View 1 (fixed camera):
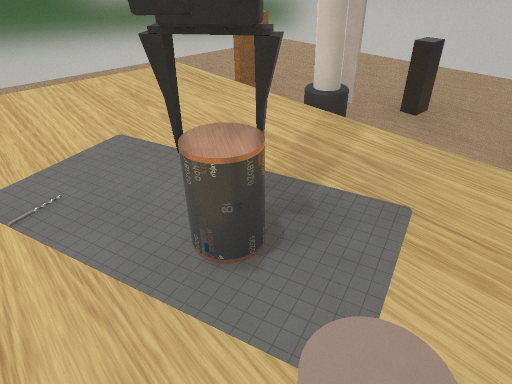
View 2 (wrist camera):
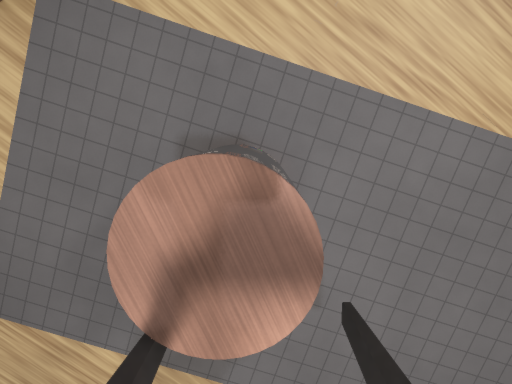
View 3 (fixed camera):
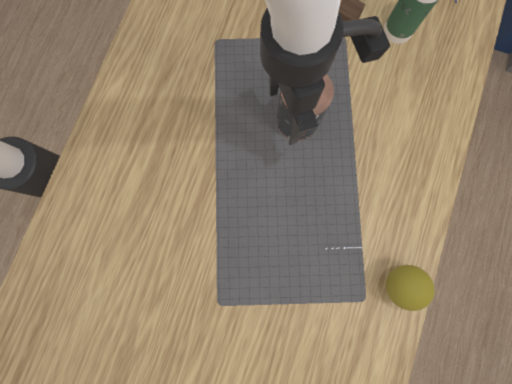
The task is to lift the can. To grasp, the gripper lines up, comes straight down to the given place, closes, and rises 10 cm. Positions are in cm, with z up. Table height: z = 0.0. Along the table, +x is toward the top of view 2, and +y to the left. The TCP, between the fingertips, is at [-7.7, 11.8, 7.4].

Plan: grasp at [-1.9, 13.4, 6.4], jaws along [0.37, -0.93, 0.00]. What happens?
A finger hits the can on the way in.
